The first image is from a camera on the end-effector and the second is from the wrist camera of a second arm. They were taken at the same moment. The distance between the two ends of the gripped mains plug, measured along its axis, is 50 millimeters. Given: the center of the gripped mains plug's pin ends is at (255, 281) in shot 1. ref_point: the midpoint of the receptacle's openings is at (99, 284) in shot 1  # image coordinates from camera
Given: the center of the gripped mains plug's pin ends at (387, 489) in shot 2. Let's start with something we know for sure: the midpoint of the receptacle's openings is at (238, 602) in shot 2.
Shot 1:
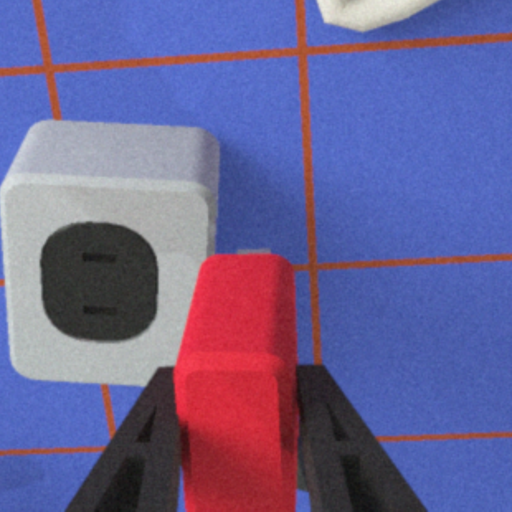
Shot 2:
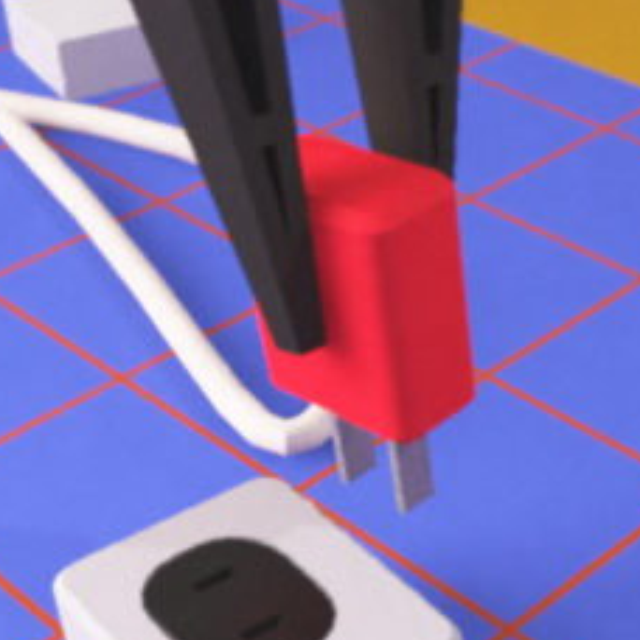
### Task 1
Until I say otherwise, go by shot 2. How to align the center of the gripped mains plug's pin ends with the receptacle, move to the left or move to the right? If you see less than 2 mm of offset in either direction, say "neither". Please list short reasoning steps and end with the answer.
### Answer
Leading end at (387, 489), receptacle at (238, 602)
Gap along the axis ≈ 2.5 mm
Pushed straight in, it lands at (387, 501)
Its miss has a component of 155.1 px to the right
Scale that way ≈ 6.72 px/mm
Offset = 155.1 / 6.72 = 23.1 mm
=> Left
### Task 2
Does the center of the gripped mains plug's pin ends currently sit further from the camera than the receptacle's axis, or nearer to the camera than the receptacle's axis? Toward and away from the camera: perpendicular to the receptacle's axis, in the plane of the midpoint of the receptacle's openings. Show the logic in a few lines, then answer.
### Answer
Shot 2: leading end at (387, 489), receptacle at (238, 602)
Shot 1: leading end at (255, 281), receptacle at (99, 284)
Let g be the gap along the axis, d the offset away from shot 2's camera, and s the offset to the right in shot 2
s ≈ 23.1 mm
In shot 2 it looks 14.8 mm out along the axis: 0.73 g + 0.68 d - 0.05 s = 14.8
In shot 1 it looks -7.5 mm out along the axis: 0.6 g - 0.75 d + 0.29 s = -7.5
Solving: g = 2.4 mm, d = 20.9 mm
=> Further
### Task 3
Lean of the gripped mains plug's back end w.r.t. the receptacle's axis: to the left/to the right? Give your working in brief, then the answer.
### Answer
Leading end at (387, 489)
50 mm back along its center line: (336, 171)
If it were straight, that would be at (386, 176)
The difference has a component of 48.6 px to the left
At about 7.89 px/mm, that's 48.6 / 7.89 = 6.2 mm
Its back end leans asin(6.2 / 50) = 7° that way, so its leading end points to the right
=> Left
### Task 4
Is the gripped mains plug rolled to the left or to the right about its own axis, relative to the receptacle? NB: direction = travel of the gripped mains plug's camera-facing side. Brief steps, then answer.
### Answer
Across its leading end, its midline runs from (373, 499) to (402, 479)
Matched to the receptacle, that would run from (371, 498) to (403, 480)
So it's rolled about 6° to the right
=> Right
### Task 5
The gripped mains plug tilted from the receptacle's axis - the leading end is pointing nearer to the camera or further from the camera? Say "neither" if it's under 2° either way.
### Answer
Nearer
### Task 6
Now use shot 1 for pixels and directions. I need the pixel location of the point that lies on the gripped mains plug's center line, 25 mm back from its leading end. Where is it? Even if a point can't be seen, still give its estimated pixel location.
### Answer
(247, 353)
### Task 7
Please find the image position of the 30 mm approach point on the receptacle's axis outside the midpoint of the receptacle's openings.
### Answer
(73, 389)
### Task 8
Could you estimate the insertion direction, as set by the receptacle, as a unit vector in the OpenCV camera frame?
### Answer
[0.04, -0.42, 0.91]
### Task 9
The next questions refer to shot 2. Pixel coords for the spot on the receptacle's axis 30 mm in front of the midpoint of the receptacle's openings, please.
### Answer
(217, 431)
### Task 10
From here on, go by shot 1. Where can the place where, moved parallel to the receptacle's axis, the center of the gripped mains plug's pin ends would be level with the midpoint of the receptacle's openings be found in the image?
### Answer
(255, 273)
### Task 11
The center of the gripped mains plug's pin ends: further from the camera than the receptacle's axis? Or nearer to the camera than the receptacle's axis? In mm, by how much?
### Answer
7.1 mm nearer
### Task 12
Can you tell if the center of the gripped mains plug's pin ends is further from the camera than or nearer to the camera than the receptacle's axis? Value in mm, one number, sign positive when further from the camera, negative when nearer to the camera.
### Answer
-7.1
